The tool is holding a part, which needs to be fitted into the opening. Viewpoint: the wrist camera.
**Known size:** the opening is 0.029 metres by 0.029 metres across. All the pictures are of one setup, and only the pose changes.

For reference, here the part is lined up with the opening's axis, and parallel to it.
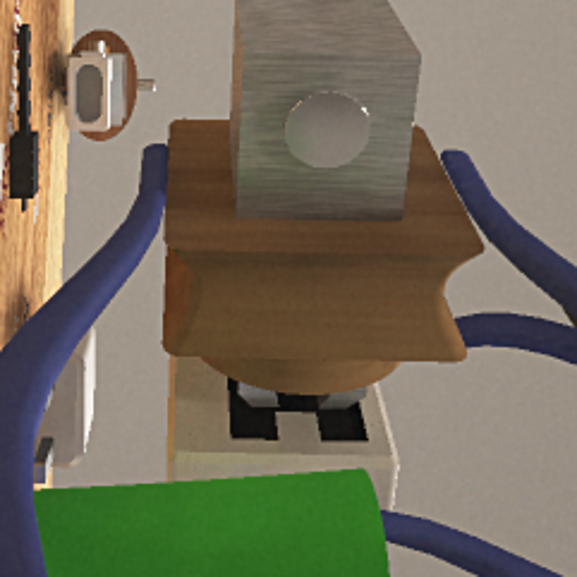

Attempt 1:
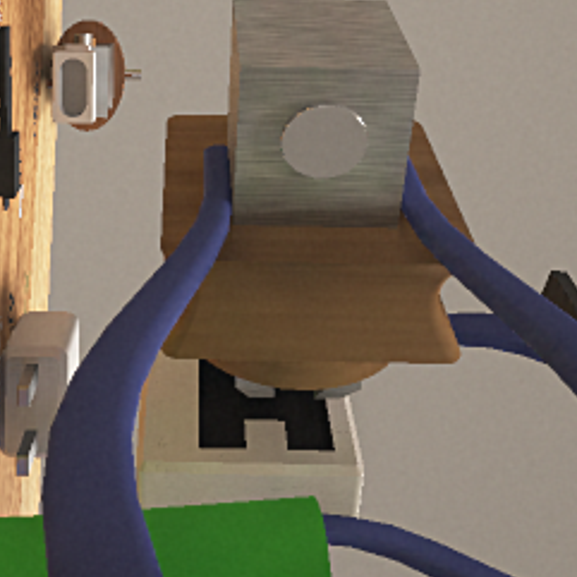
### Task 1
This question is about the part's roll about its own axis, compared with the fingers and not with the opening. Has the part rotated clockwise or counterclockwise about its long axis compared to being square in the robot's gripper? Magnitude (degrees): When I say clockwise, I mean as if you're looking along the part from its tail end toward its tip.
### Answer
0°
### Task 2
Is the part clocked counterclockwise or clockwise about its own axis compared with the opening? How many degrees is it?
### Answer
0°
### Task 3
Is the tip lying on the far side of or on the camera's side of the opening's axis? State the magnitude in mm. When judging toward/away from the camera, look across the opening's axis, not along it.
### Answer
3 mm to the far side
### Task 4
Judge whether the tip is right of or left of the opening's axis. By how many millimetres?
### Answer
6 mm right

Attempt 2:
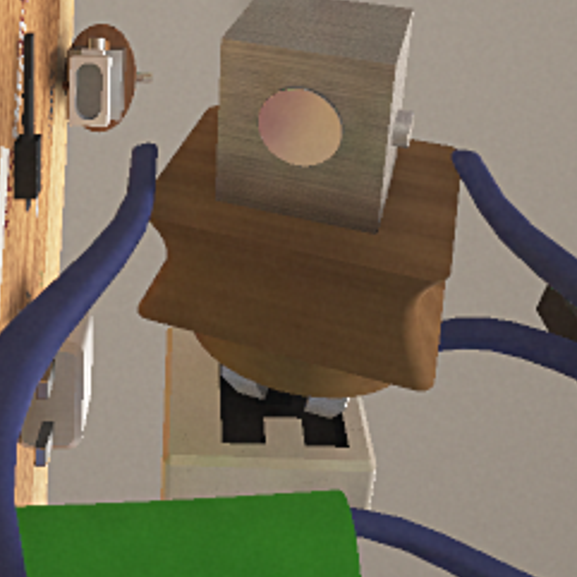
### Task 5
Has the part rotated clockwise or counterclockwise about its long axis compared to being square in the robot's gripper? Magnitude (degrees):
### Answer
19° clockwise
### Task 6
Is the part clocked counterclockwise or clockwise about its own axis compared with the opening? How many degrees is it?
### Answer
19° clockwise
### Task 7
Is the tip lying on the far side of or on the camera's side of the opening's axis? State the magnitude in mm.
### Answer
10 mm to the camera's side
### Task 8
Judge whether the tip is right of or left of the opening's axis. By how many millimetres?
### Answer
3 mm right

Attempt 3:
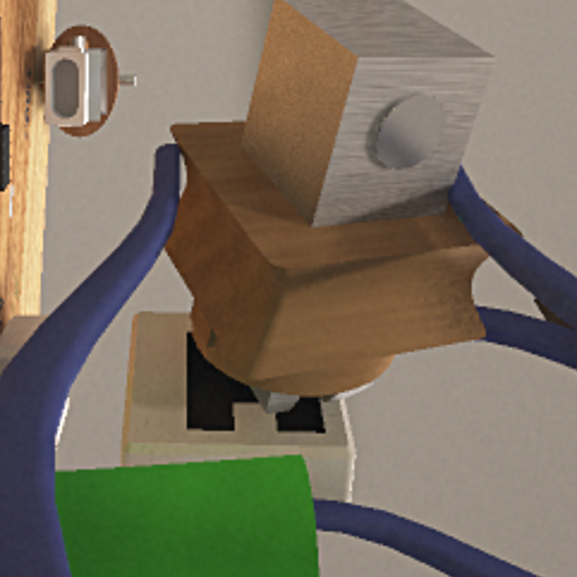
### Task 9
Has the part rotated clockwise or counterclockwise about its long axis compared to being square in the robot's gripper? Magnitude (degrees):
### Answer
24° counterclockwise
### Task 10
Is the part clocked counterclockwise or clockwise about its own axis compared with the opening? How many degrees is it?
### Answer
24° counterclockwise
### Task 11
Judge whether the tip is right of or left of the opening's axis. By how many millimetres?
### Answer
7 mm right

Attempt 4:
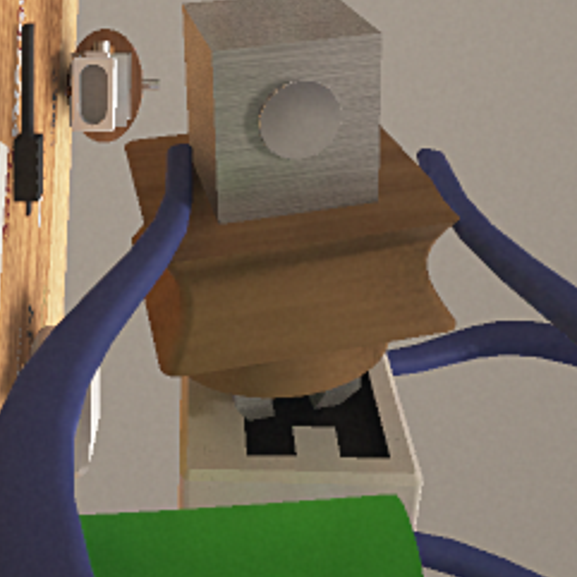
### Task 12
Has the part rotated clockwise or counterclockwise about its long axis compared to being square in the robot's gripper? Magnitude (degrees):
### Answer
11° counterclockwise
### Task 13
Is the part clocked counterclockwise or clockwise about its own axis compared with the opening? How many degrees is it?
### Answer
11° counterclockwise
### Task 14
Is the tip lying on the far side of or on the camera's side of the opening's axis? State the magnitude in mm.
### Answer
3 mm to the far side
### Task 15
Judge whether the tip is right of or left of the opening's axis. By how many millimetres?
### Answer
6 mm left

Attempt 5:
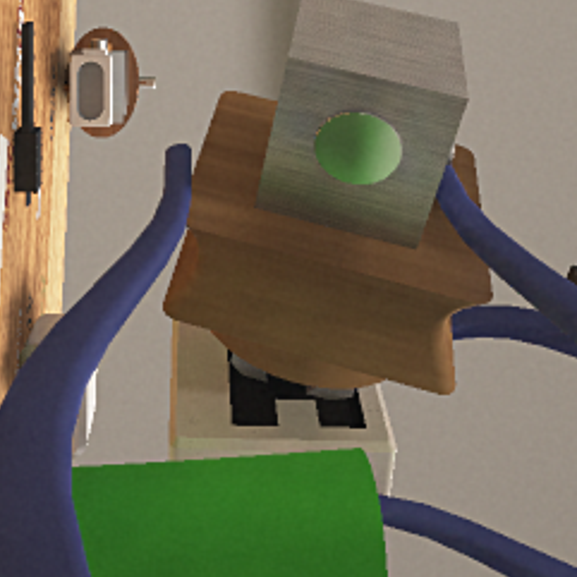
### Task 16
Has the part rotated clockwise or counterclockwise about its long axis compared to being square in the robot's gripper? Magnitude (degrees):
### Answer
12° clockwise
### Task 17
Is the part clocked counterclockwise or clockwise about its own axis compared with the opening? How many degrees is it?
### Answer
12° clockwise
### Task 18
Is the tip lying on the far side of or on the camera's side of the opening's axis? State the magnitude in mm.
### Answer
2 mm to the far side
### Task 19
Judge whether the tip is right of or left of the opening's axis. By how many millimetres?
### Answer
0 mm

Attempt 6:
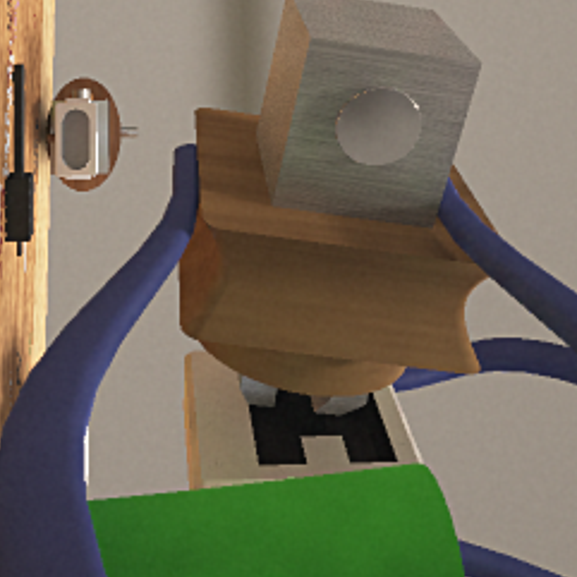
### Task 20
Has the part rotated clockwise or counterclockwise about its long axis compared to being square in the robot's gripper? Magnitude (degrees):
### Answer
2° counterclockwise
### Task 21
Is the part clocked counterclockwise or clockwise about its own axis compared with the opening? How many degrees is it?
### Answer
1° clockwise
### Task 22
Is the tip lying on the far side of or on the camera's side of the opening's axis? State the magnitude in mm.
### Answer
1 mm to the far side
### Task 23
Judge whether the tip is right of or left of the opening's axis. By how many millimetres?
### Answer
6 mm left

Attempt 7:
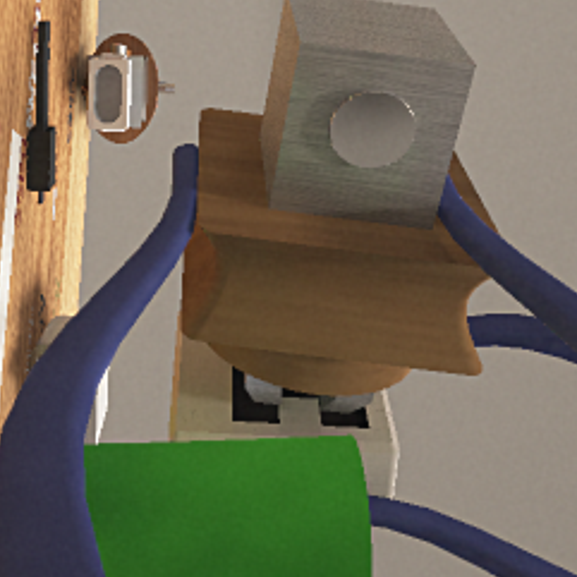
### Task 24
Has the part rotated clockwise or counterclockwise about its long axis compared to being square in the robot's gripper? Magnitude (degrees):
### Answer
1° clockwise
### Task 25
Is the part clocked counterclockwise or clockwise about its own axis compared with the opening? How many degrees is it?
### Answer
1° counterclockwise
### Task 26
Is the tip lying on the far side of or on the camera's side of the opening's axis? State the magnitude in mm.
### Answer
3 mm to the camera's side
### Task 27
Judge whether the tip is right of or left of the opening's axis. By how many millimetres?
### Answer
0 mm
